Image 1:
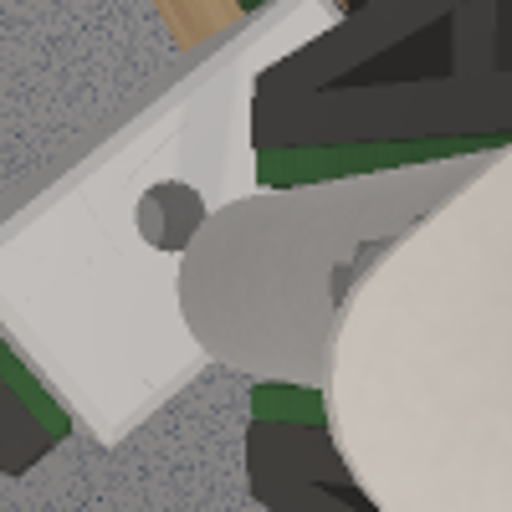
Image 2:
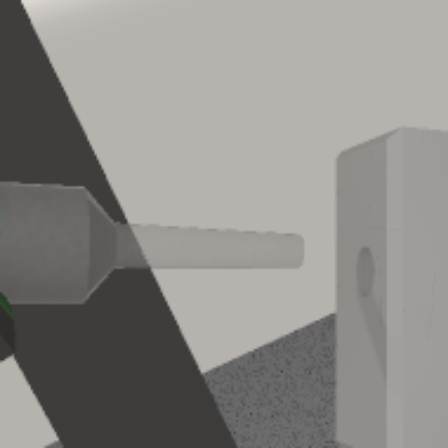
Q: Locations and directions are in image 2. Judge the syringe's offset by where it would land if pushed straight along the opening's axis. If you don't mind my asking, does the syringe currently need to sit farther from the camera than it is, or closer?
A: closer
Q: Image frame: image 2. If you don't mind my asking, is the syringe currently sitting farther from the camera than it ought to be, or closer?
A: farther
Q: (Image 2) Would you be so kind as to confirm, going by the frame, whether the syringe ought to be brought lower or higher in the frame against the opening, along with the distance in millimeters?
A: Lower, 2 mm
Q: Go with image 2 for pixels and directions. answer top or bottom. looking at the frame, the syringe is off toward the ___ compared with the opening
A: top
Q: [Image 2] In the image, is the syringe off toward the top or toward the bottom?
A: Top
